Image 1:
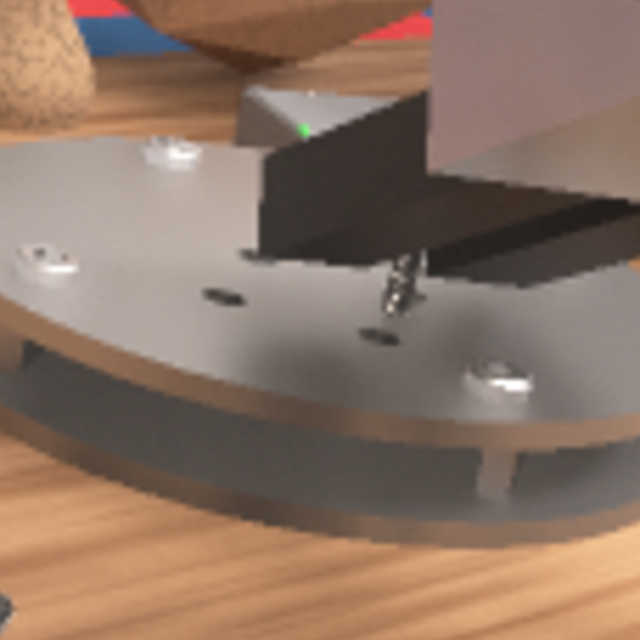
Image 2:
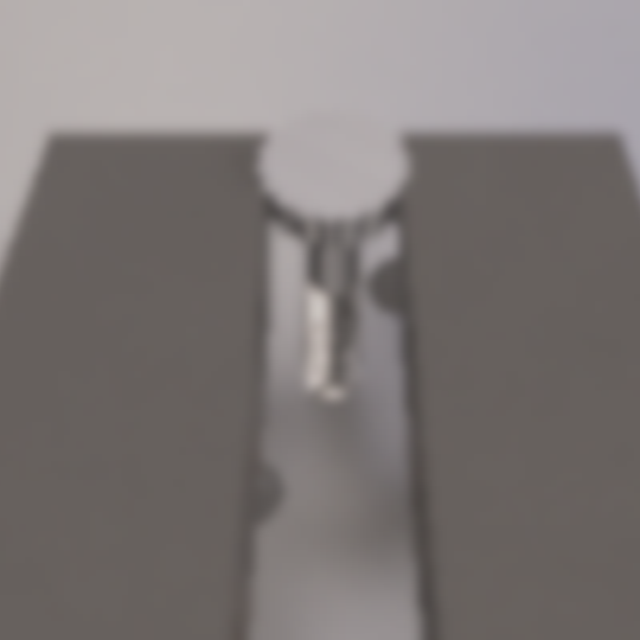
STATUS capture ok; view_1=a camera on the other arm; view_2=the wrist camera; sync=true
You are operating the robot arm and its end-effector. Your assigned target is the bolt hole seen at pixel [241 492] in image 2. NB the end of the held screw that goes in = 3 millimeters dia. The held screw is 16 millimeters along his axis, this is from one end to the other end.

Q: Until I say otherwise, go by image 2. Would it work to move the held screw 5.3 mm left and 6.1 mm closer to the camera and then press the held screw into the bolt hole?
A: Not yet. Tilt the held screw's back end 3° left and 2° closer to the camera, pivoting on its bottom. Then make that move, and push it straight in.
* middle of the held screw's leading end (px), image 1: (394, 311)
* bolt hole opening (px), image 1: (378, 337)
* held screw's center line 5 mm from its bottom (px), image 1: (407, 261)
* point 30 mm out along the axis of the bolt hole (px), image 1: (446, 21)
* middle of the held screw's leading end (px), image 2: (333, 375)
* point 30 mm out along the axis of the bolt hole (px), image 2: (185, 76)
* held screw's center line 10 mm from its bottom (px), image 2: (333, 244)
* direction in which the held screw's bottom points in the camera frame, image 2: [0.00, 0.81, 0.58]
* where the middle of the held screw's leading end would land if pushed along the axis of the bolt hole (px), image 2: (333, 378)
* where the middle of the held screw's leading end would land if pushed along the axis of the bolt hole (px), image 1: (394, 314)
